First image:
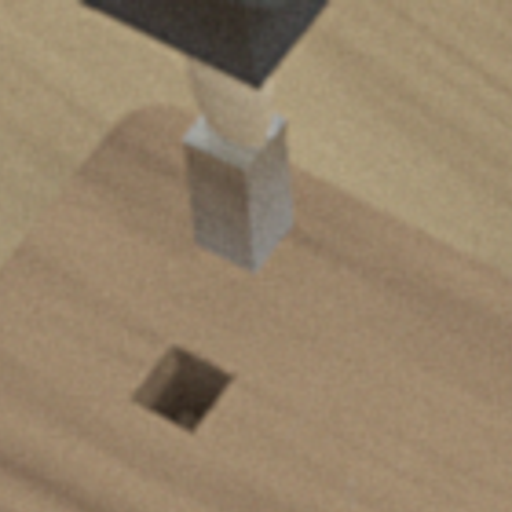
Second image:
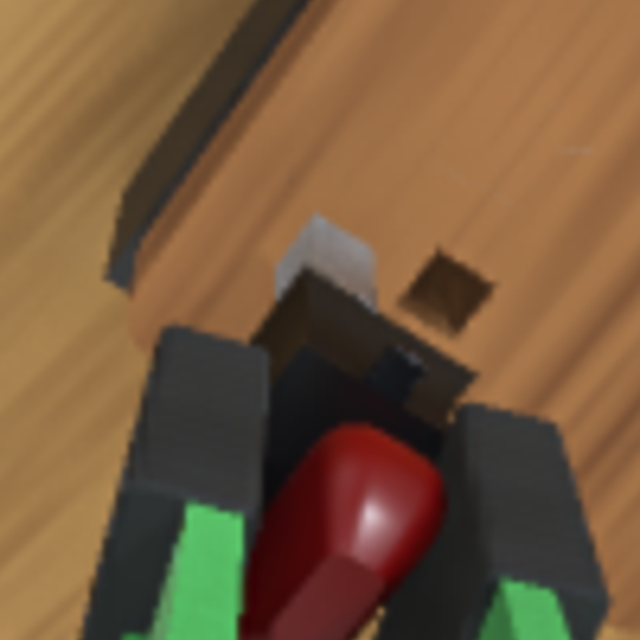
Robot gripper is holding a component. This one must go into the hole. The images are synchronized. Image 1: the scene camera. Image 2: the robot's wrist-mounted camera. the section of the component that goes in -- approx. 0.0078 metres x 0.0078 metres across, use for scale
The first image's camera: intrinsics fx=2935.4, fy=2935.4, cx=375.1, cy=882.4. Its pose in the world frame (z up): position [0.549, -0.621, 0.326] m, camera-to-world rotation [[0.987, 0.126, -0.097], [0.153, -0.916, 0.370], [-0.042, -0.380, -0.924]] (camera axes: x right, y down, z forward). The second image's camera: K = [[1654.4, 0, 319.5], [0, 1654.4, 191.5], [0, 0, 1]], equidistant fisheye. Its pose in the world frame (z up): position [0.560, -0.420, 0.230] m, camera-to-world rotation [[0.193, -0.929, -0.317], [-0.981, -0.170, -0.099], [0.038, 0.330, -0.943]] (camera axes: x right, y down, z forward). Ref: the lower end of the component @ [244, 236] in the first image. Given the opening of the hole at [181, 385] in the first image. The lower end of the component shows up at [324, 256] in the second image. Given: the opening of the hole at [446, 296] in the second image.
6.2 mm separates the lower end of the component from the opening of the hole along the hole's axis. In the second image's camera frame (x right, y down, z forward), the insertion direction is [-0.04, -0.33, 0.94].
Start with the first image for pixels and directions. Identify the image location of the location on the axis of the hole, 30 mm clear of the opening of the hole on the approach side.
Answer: [150, 224]
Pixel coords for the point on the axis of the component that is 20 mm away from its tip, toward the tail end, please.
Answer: [233, 116]
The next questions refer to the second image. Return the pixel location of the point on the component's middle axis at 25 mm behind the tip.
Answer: [324, 344]
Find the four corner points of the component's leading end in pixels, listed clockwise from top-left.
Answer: [314, 211], [372, 248], [333, 301], [276, 265]
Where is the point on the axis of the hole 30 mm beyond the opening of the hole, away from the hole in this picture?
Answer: [478, 412]
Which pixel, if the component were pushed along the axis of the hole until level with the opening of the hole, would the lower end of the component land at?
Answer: [321, 237]
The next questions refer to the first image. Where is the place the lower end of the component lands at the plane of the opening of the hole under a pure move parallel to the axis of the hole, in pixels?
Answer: [249, 269]
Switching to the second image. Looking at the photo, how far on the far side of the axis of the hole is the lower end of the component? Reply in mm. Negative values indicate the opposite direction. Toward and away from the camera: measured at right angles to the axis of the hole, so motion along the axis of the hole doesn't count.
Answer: -10
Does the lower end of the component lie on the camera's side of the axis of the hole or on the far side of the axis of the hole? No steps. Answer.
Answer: Camera's side
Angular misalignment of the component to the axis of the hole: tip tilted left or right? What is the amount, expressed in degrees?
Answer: 2 degrees right
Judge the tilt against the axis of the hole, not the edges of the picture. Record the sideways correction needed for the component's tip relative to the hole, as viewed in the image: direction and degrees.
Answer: Left, 2°
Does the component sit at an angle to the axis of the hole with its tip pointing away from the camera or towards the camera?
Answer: Away
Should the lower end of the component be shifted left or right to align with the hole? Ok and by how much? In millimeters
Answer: 13 mm right
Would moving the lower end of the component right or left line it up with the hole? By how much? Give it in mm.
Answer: 13 mm right
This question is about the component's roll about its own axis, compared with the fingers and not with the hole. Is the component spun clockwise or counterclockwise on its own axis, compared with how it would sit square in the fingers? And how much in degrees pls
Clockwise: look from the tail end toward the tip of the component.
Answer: 18 degrees clockwise
